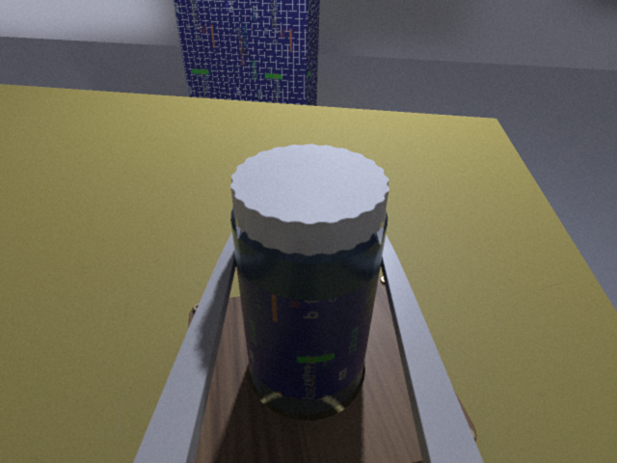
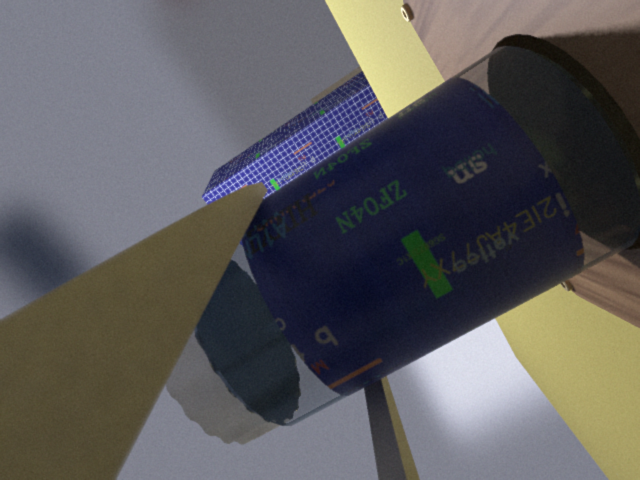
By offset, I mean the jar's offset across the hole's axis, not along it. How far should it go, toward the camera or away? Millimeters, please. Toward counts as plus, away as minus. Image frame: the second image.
+0.9 mm
